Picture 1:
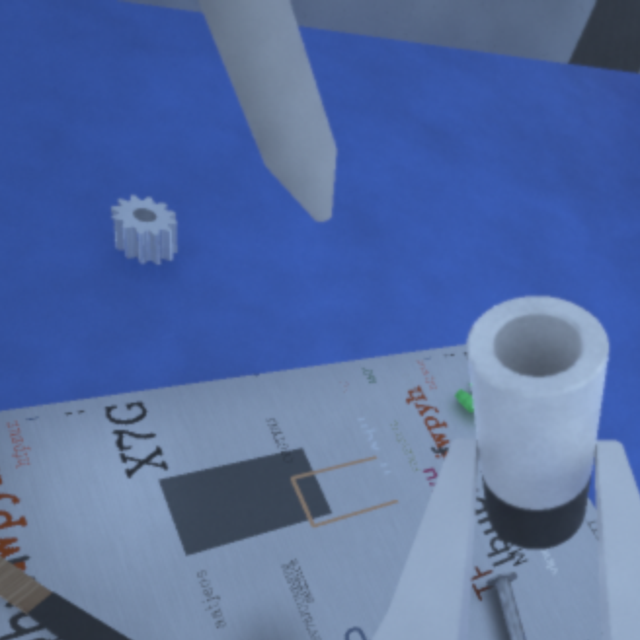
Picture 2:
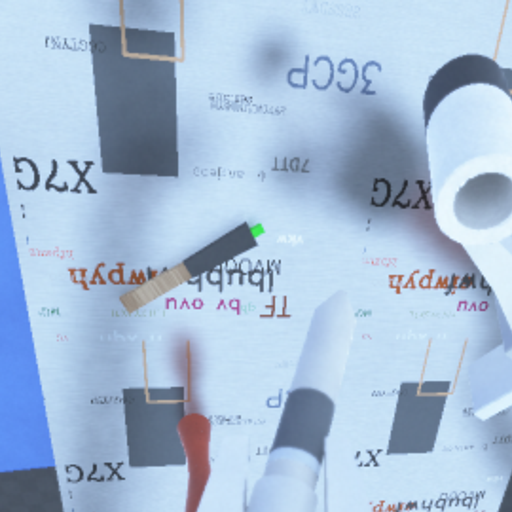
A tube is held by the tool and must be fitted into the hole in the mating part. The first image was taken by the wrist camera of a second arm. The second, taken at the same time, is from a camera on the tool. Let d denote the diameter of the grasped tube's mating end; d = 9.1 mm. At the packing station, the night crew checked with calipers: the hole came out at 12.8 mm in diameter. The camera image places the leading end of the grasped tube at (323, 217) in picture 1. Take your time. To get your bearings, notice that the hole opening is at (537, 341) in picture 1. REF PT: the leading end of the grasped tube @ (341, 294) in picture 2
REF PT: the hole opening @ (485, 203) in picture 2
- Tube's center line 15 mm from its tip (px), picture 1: (279, 97)
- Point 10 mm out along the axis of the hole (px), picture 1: (538, 284)
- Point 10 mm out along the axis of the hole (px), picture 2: (491, 233)
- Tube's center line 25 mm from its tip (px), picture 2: (318, 377)
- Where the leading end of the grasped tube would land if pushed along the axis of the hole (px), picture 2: (342, 262)
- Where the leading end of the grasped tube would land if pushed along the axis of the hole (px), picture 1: (343, 282)
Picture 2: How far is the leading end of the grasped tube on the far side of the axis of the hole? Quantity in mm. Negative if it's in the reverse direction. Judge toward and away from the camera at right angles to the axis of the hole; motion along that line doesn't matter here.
9.4
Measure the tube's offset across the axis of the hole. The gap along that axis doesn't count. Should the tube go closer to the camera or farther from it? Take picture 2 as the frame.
Closer
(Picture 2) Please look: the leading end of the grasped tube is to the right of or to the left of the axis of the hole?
Left
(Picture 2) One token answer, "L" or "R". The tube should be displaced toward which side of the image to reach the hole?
R
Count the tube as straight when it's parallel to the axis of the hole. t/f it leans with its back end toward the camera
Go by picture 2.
true
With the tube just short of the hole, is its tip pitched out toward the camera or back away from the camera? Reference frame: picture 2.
Back away from the camera
